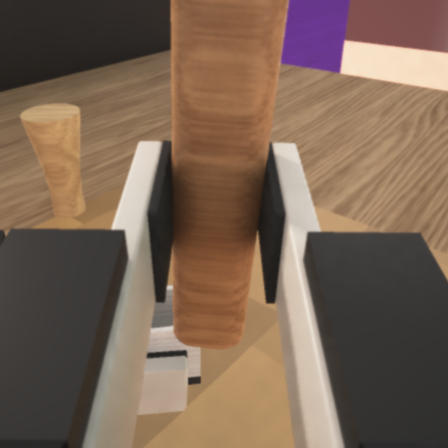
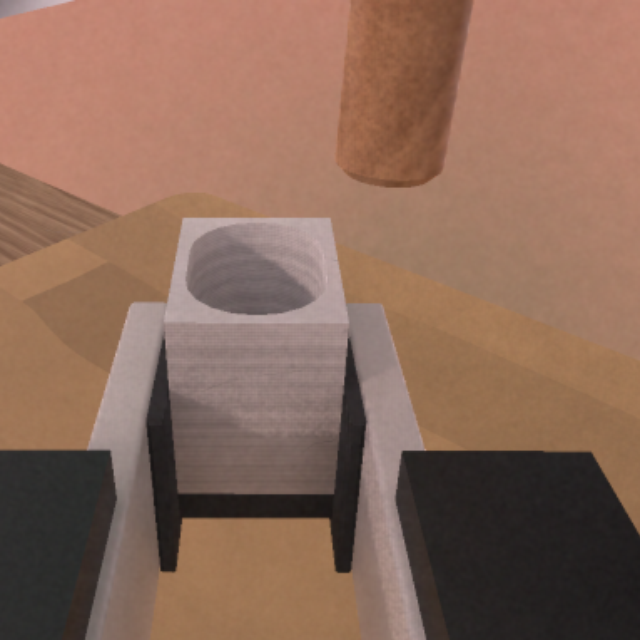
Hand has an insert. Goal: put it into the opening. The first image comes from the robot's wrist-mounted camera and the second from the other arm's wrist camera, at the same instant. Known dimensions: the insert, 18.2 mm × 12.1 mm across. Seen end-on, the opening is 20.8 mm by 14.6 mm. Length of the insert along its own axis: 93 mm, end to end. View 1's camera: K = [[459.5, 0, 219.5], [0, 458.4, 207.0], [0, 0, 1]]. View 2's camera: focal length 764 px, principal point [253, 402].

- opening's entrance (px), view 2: [256, 264]
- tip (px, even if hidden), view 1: [208, 331]
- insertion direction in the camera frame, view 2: [0.00, 0.79, 0.61]
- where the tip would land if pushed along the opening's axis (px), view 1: [208, 346]
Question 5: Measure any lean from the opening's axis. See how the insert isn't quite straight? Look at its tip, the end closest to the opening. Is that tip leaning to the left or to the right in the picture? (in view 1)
Left
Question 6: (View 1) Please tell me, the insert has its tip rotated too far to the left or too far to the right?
Too far to the left.
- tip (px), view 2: [389, 164]
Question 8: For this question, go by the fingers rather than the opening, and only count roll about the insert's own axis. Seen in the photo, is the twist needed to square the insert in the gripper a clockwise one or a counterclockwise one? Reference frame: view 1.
It's a counterclockwise twist.
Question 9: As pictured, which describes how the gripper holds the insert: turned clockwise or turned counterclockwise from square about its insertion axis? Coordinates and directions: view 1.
It's held turned clockwise from square.
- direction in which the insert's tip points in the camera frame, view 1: [-0.06, 0.80, 0.60]
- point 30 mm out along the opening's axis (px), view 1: [148, 226]
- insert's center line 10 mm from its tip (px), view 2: [402, 71]
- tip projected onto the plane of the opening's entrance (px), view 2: [384, 212]
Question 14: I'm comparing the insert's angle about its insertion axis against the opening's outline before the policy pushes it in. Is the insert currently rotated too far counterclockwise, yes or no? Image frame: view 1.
No.
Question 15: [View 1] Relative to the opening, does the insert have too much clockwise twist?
Yes.
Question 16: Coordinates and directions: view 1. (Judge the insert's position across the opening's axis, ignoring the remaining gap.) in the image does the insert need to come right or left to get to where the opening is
left
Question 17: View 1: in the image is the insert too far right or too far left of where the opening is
too far right
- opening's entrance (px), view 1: [156, 308]
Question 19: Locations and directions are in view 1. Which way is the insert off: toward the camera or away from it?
Toward the camera, 14.9 mm.
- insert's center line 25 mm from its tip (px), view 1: [212, 261]
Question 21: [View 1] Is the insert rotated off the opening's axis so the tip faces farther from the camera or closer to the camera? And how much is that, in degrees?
2° farther
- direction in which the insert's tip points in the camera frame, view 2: [-0.03, 0.82, 0.58]
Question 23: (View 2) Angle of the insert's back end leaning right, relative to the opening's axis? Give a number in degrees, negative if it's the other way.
2
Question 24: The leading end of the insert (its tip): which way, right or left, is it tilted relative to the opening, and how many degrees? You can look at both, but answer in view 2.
Left, 2°
